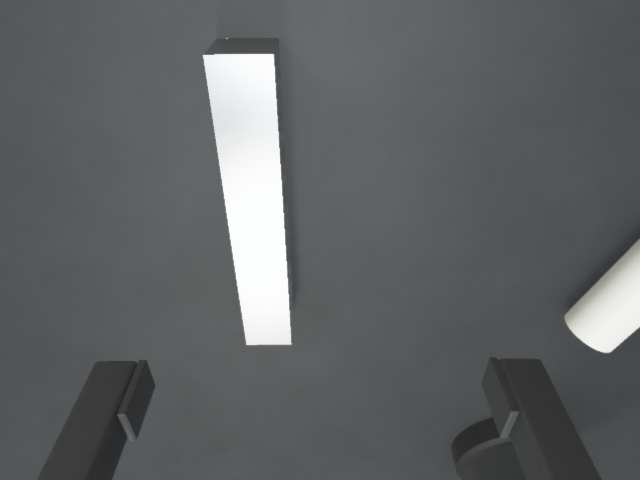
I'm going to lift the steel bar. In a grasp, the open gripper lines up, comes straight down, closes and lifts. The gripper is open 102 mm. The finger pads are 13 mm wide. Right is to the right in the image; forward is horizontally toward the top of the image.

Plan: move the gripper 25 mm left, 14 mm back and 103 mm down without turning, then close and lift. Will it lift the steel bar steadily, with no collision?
Yes.
